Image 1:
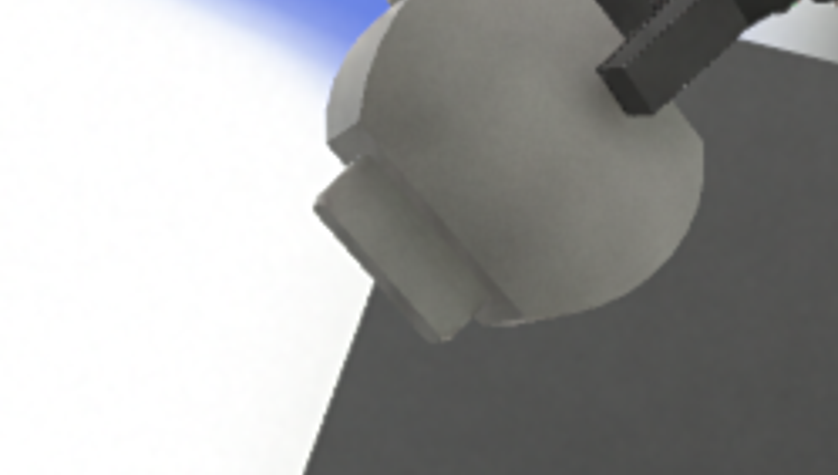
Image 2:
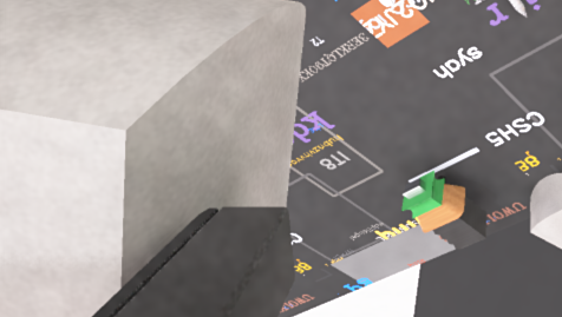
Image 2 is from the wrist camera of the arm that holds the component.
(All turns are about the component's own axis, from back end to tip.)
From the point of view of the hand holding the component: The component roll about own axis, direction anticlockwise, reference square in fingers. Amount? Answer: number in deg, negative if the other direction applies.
-11
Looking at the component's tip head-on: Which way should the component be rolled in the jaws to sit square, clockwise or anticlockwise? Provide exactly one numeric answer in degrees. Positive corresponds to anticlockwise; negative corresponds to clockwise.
-11
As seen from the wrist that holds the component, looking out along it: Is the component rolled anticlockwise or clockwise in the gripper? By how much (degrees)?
11° clockwise
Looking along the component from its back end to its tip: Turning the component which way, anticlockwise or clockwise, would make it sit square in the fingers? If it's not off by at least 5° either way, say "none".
Anticlockwise
